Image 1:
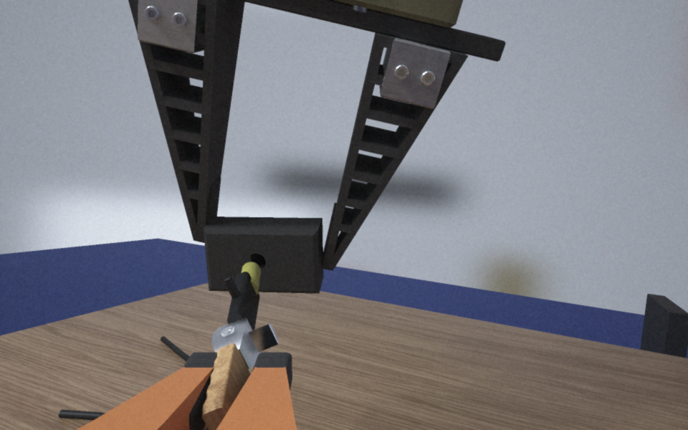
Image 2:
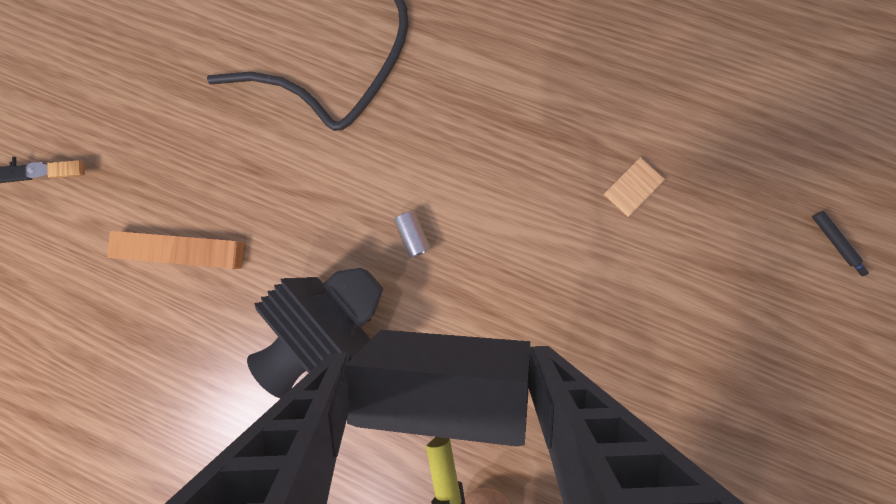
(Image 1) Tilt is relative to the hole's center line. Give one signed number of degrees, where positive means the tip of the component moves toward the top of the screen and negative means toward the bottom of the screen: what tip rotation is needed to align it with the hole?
1.8
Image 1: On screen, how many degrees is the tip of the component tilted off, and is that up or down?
1.8°, down
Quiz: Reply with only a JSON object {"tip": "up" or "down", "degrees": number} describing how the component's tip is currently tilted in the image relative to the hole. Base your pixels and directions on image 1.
{"tip": "down", "degrees": 1.8}
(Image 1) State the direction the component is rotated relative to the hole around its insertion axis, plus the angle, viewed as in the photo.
counterclockwise, 20.5°
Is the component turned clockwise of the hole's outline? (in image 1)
No.
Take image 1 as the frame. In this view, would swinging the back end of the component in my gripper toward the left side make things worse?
No
